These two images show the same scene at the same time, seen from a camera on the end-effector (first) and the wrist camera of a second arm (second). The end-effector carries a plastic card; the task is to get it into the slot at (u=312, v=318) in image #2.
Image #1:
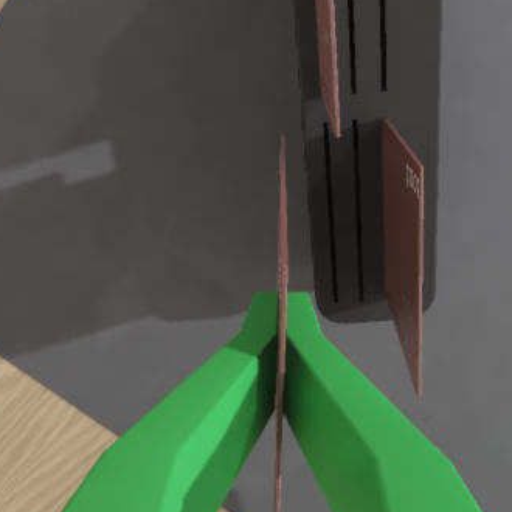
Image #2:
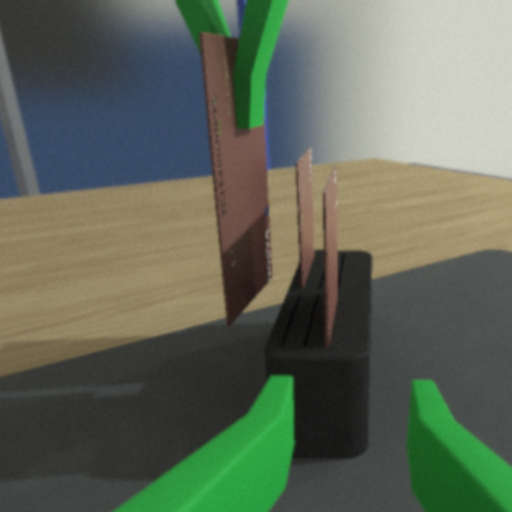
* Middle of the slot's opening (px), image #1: [358, 216]
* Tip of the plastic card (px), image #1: [279, 232]
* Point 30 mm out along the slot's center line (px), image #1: [370, 256]
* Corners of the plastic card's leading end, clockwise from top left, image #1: [280, 139], [284, 139], [279, 314], [276, 314]
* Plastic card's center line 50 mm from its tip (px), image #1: [279, 317]
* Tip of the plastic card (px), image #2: [252, 300]
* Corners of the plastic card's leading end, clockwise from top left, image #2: [269, 279], [271, 279], [230, 325], [228, 325]
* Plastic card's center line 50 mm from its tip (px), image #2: [242, 160]
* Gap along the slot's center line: 7.1 mm
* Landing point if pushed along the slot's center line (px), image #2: [253, 317]
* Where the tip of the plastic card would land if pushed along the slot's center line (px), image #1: [280, 224]
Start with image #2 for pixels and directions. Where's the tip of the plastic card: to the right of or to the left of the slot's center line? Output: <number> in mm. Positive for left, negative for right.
22.4
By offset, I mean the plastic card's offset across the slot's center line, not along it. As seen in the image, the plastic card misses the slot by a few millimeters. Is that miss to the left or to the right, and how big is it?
To the left, 22.4 mm
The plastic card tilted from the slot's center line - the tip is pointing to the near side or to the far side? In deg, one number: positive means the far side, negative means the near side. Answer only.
0
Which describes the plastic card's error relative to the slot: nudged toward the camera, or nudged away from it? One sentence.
It's nudged away from the camera.
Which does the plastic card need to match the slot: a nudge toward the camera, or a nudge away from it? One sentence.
It needs a nudge toward the camera.
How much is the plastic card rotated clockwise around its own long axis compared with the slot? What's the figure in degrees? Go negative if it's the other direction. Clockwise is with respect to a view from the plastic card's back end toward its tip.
7
